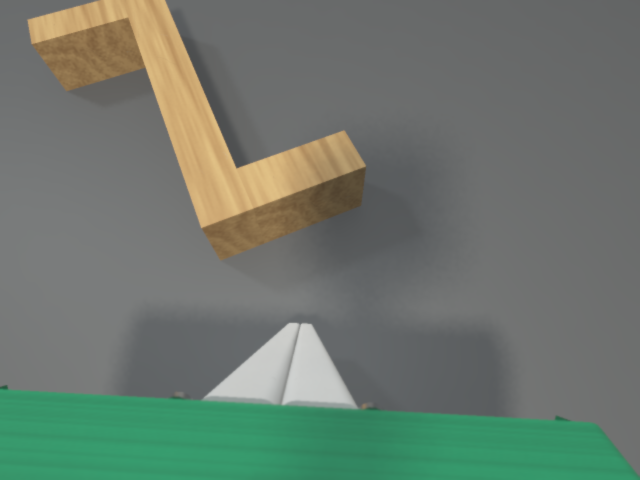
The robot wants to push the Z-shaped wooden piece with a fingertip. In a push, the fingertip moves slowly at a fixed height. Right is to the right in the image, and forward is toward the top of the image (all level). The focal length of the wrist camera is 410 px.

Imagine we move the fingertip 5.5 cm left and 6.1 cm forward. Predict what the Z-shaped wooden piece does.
It slides, and turns clockwise by about 15° (seen from above).
